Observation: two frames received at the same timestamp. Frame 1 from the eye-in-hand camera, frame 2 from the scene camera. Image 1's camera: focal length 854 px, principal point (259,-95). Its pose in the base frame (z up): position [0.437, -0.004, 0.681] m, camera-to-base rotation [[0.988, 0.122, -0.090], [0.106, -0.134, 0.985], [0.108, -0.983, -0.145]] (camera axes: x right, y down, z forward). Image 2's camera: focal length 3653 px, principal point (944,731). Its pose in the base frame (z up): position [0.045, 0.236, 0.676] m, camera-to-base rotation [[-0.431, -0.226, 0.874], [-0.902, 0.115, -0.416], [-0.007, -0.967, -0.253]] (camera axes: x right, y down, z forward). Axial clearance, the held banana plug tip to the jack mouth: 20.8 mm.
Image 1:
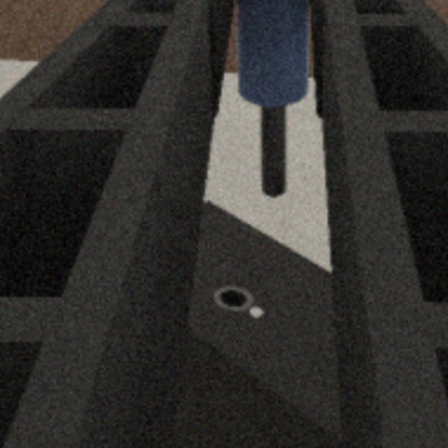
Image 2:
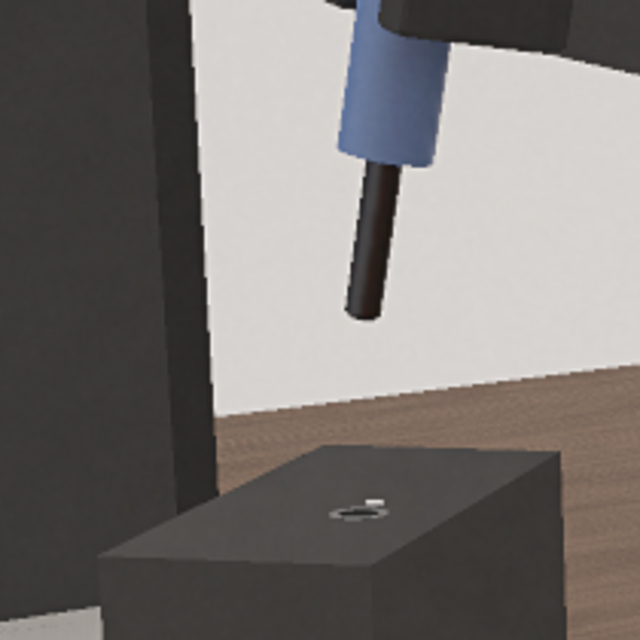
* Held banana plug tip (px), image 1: (274,192)
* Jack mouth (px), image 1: (233,298)
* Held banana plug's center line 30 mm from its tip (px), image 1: (272,15)
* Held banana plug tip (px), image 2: (362,318)
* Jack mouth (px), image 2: (358,513)
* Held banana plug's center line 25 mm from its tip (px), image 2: (394,92)
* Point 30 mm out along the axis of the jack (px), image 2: (345,240)
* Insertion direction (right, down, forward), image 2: [0.01, 0.97, 0.25]
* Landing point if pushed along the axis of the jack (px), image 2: (370,504)
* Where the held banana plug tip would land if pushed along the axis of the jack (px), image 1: (259,313)
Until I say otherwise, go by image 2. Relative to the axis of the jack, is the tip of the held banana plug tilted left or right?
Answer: Left
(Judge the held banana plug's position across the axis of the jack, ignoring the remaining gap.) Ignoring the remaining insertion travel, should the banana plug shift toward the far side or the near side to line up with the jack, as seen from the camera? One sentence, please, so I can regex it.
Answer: It should shift toward the near side.
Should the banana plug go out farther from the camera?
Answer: No
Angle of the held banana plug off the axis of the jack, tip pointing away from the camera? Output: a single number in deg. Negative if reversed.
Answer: 3.1
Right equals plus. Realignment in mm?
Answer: -1.4 mm
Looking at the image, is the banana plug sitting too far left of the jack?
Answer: No
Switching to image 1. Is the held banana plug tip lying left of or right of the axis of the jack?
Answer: Right
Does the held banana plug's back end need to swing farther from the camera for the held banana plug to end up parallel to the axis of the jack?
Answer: Yes
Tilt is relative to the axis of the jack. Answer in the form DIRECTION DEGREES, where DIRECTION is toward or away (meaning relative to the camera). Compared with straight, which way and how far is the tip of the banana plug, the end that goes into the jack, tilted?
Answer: away 9.0
